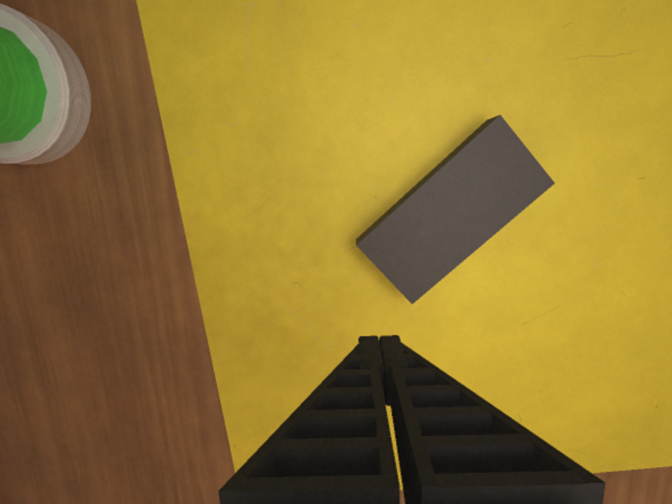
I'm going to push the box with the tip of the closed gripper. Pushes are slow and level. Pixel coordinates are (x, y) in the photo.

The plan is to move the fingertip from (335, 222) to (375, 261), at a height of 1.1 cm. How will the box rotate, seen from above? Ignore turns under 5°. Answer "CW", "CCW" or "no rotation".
CCW
